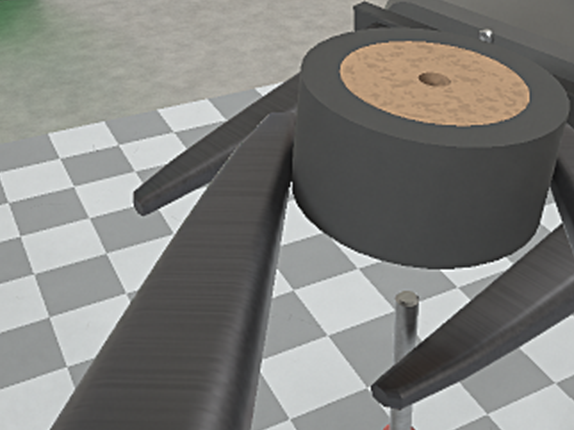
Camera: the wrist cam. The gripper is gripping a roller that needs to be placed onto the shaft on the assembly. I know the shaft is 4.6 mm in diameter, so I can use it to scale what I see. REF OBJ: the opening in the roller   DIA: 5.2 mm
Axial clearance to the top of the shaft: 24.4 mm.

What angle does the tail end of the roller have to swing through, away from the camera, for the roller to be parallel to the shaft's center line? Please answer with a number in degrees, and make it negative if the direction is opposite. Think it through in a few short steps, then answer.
If it were straight, the roller would be seen about 57° from end-on
It's seen about 58° from end-on
Its tail end leans 58 - 57 = 1° away from the camera, so its lower end points towards the camera
Answer: -1
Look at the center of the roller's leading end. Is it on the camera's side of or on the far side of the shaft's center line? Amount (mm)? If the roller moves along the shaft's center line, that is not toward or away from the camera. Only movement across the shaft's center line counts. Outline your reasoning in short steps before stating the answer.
Lower end at (415, 193), shaft at (407, 296)
Gap along the axis ≈ 24.4 mm
Pushed straight on, it lands at (409, 304)
Its miss has a component of 7.7 px towards the camera
Scale that way ≈ 3.5 px/mm
Offset = 7.7 / 3.5 = 2.2 mm
Answer: camera's side, 2.2 mm
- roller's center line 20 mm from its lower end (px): (432, 89)
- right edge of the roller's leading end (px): (539, 211)
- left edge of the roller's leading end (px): (292, 176)
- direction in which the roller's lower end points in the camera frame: [-0.11, 0.87, 0.48]
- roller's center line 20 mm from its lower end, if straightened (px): (421, 89)
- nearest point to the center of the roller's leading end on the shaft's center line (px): (413, 186)
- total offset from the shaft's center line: 2.2 mm
